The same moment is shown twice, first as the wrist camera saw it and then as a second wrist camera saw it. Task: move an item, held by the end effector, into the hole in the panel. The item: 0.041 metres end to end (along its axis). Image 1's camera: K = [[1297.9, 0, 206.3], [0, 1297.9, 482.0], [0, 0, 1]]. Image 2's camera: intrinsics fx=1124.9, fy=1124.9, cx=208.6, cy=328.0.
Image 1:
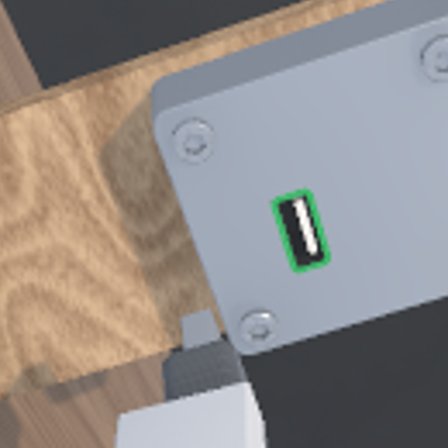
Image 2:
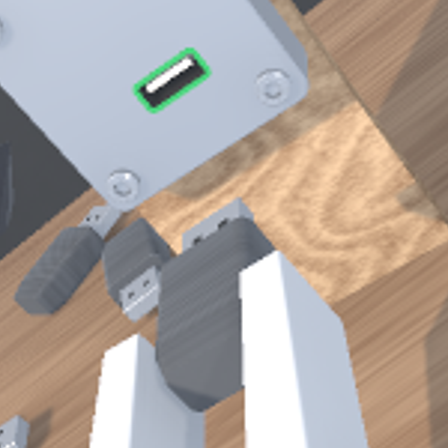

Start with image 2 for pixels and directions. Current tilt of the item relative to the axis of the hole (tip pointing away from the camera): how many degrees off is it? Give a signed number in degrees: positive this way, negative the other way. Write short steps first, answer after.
If it were straight, the item would be seen about 32° from end-on
It's seen about 30° from end-on
Its tail end leans 32 - 30 = 2° towards the camera, so its tip points away from the camera
Answer: +2

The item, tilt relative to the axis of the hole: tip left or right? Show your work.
Tip at (218, 223)
30 mm back along its center line: (219, 326)
If it were straight, that would be at (210, 331)
The difference has a component of 8.4 px right
At about 6.75 px/mm, that's 8.4 / 6.75 = 1.2 mm
Its tail end leans asin(1.2 / 30) = 2° that way, so its tip points left
Answer: left

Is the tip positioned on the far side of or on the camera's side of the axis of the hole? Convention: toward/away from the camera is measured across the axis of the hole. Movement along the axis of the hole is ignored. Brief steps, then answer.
Image 2: tip at (218, 223), hole at (171, 81)
Image 1: tip at (207, 343), hole at (301, 231)
Let g be the gap along the axis, d the offset away from image 2's camera, and s the offset to the right in image 2
s ≈ 10.9 mm
In image 2 it looks 21.9 mm out along the axis: 0.43 g + 0.9 d - 0.06 s = 21.9
In image 1 it looks 12.1 mm out along the axis: 0.48 g - 0.57 d + 0.67 s = 12.1
Solving: g = 25.4 mm, d = 12.9 mm
Answer: far side

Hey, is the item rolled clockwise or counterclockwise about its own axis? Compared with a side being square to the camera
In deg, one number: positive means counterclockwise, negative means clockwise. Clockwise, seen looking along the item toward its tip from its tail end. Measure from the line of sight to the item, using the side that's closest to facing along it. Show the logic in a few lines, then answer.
Across its tip, its midline runs from (190, 242) to (246, 205)
Square to the camera, that would run from (182, 224) to (253, 223)
So it's rolled about 36° counterclockwise
Answer: +36
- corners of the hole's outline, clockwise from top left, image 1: (276, 203), (306, 193), (325, 259), (297, 268)
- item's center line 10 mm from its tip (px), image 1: (212, 385)
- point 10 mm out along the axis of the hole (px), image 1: (309, 262)
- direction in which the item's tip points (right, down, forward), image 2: [0.00, -0.58, 0.81]
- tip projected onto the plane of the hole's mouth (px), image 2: (223, 152)
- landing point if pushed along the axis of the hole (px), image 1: (198, 258)

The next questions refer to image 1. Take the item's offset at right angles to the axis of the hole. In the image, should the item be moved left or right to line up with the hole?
Right

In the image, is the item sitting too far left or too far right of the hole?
Left
